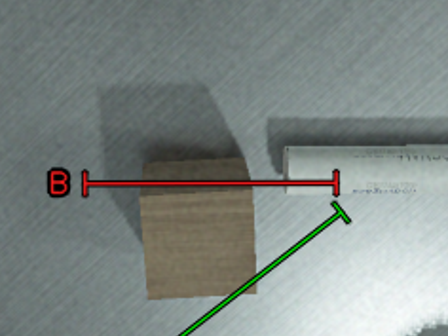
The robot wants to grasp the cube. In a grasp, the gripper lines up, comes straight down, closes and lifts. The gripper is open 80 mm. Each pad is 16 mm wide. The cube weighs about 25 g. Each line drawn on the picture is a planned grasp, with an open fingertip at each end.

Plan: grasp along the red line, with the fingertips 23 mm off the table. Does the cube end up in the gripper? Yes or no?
Yes
